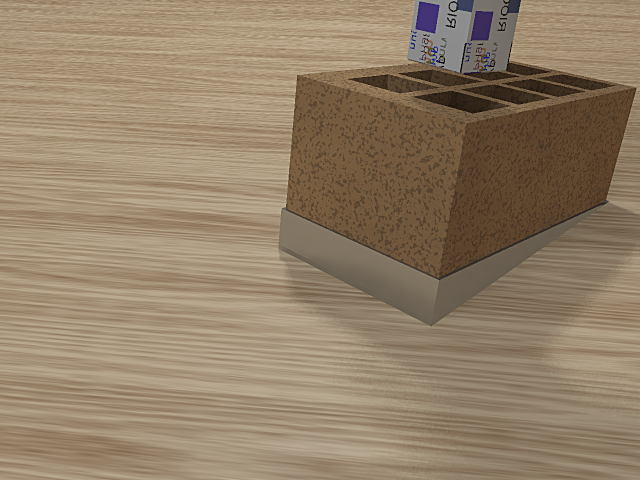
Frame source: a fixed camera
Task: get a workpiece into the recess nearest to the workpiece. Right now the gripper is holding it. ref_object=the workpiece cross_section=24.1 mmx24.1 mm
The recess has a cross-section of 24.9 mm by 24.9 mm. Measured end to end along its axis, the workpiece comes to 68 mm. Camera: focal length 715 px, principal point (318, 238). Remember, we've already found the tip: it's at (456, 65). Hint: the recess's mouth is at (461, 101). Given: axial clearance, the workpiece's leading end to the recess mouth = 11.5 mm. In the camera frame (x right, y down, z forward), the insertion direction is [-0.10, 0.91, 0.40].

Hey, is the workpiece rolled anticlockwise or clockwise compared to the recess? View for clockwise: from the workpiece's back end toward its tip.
Clockwise

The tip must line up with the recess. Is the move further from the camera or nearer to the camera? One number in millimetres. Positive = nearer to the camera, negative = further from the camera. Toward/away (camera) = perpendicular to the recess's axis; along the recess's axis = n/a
1

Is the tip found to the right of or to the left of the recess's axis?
Left

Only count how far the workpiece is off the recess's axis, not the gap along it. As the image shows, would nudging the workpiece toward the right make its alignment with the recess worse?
No
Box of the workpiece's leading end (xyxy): [409, 58, 504, 74]
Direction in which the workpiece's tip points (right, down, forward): [-0.10, 0.91, 0.40]
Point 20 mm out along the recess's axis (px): (472, 42)
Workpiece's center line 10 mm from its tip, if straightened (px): (461, 35)
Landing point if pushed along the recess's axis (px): (450, 99)
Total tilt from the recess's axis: 0°
